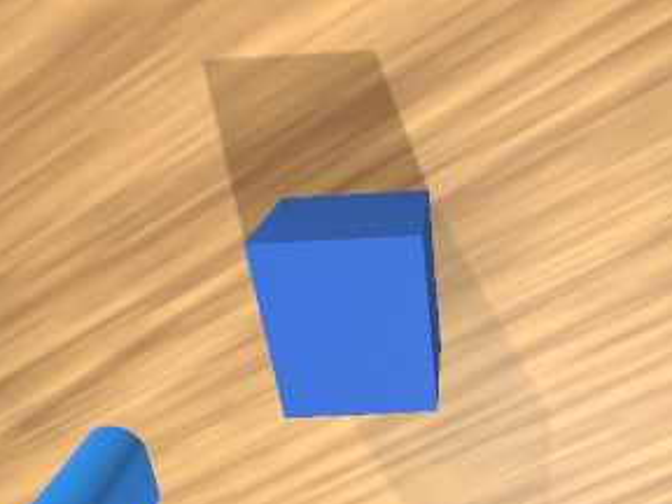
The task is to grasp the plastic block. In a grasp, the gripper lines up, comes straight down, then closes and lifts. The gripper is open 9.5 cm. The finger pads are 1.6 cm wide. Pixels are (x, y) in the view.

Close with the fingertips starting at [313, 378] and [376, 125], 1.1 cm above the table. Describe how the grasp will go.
It's held firmly, and lifts cleanly.
